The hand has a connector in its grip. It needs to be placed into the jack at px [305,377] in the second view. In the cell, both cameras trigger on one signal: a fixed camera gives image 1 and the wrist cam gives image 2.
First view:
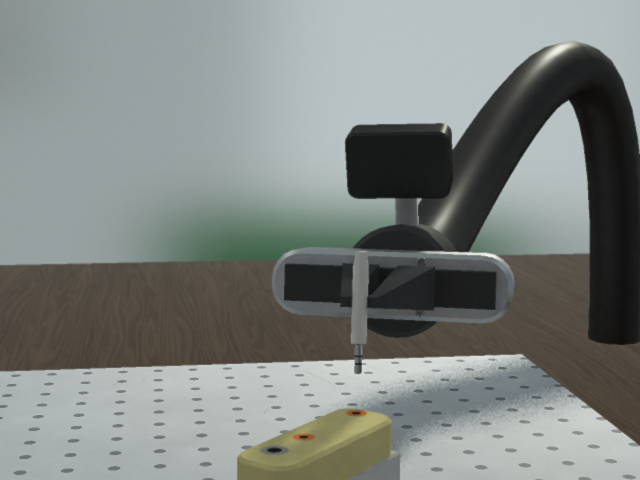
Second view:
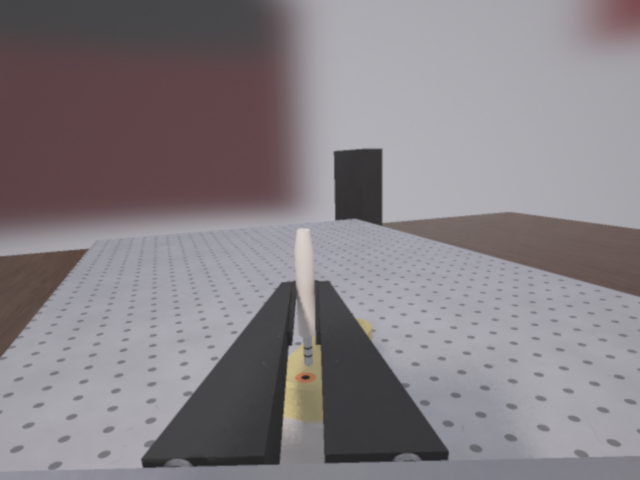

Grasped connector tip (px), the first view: (357, 373)
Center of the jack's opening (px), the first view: (356, 413)
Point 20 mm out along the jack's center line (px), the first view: (356, 369)
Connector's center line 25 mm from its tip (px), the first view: (359, 319)
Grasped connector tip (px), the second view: (308, 364)
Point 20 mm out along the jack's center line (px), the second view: (304, 335)
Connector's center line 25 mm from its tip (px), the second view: (306, 307)
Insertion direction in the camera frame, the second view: [0.03, 0.98, 0.19]
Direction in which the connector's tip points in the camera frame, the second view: [0.03, 0.95, 0.30]
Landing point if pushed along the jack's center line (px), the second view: (309, 395)
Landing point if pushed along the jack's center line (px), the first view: (357, 403)
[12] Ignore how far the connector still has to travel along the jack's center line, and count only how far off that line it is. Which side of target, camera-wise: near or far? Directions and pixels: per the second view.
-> Near.
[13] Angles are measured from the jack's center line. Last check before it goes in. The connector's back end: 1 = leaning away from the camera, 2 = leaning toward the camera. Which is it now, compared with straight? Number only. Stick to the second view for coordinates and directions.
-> 2
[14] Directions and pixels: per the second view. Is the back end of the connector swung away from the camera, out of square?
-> No
